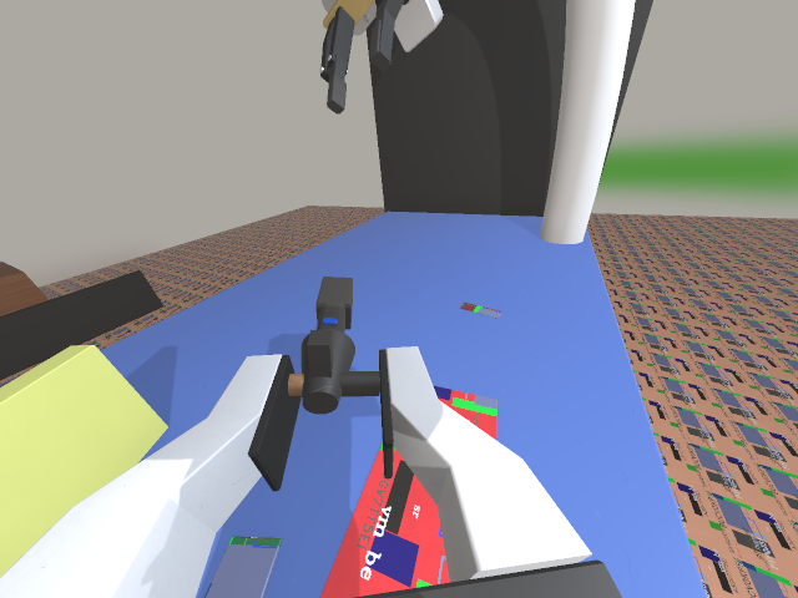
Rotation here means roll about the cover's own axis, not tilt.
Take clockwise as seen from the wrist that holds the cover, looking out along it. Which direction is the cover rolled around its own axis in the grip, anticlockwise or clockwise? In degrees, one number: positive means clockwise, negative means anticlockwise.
5

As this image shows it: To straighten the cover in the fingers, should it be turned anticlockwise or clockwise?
anticlockwise
